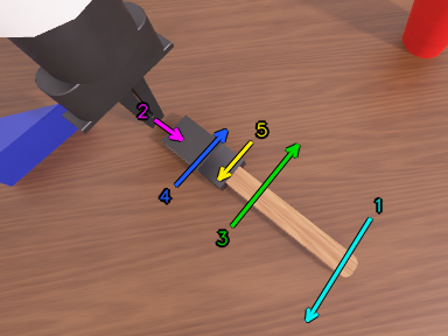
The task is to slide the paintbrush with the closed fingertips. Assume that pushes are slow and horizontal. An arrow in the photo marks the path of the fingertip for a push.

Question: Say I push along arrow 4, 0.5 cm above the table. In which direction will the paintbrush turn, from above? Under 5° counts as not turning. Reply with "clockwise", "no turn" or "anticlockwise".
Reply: clockwise
